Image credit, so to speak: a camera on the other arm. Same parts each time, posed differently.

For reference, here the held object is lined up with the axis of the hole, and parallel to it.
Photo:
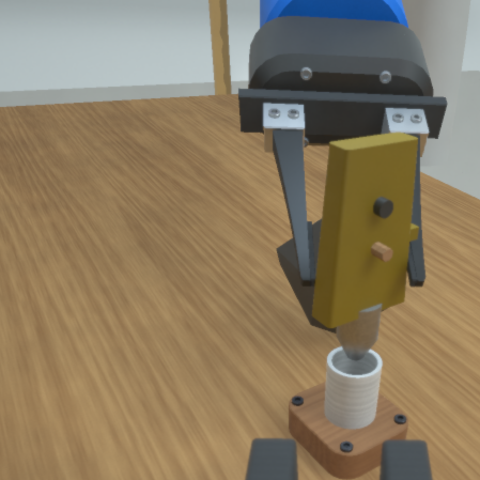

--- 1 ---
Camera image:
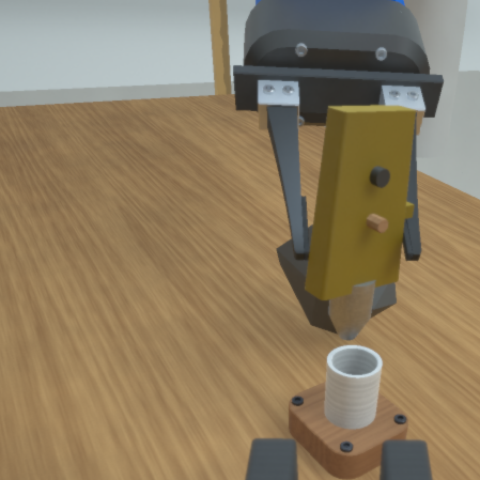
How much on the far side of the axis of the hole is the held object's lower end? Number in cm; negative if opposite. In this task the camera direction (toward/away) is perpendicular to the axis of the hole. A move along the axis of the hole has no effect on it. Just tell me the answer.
0.16
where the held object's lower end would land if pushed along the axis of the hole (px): (345, 357)
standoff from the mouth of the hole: 1.05 cm

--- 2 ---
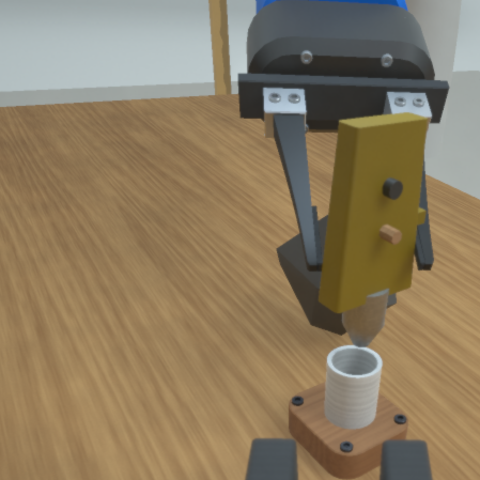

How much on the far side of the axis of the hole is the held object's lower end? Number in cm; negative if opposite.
0.05
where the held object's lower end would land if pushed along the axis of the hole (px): (359, 360)
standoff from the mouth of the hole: 0.86 cm

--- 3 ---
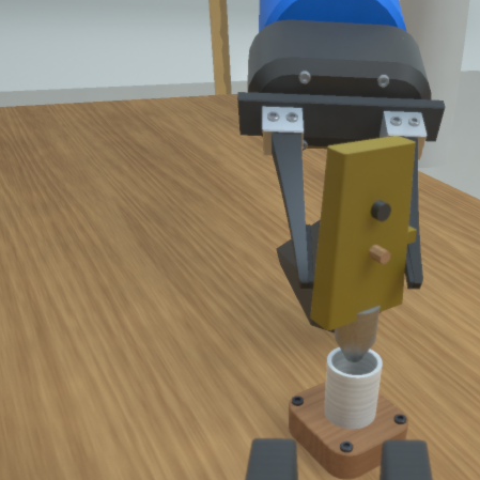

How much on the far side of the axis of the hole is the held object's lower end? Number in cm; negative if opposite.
0.08
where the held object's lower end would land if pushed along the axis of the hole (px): (353, 359)
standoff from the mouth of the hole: 0.11 cm

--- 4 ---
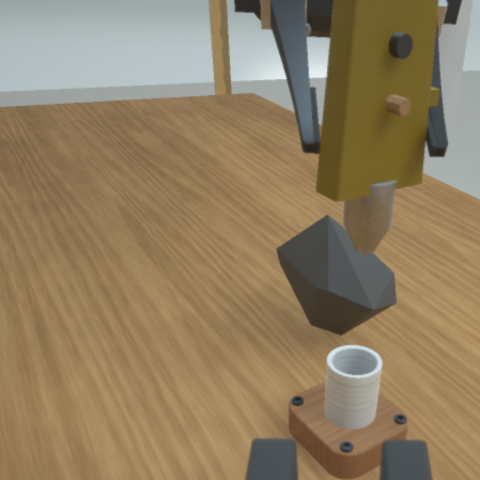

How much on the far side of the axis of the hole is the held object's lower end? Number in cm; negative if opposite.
-0.05
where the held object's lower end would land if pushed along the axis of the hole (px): (354, 361)
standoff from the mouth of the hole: 4.80 cm

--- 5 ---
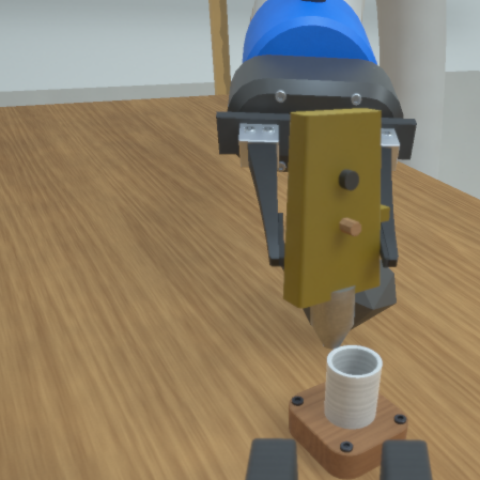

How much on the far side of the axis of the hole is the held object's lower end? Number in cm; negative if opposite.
-0.40
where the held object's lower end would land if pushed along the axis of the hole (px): (330, 364)
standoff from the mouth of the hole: 0.95 cm

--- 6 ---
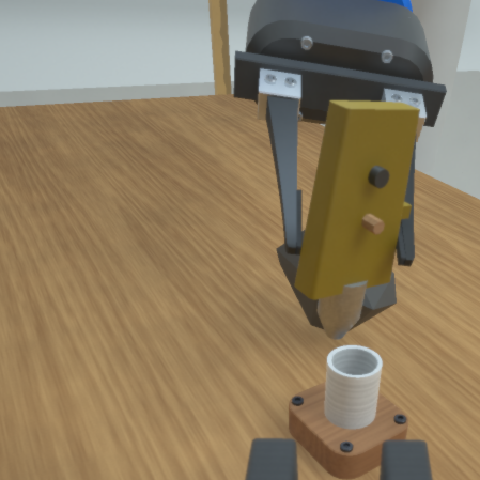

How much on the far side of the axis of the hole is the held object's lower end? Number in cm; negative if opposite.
-0.18
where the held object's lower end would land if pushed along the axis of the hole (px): (332, 361)
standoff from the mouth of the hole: 1.30 cm

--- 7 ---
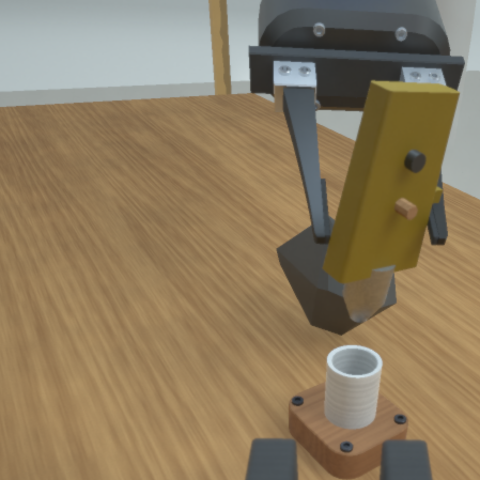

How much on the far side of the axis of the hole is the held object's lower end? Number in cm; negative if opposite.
0.21
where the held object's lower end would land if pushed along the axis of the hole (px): (354, 357)
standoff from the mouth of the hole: 1.90 cm
